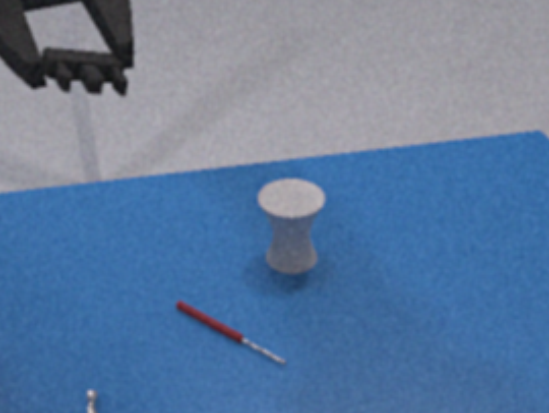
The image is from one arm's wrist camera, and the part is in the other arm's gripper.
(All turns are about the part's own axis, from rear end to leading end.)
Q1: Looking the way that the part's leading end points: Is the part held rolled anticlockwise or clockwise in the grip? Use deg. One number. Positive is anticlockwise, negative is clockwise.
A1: 17

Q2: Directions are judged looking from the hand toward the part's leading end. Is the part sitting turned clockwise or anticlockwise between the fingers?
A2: anticlockwise

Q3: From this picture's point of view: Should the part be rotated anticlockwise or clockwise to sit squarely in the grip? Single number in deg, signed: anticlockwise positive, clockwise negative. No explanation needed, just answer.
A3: 17

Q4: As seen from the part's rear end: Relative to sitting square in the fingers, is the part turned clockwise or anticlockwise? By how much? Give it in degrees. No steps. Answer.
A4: anticlockwise, 17°
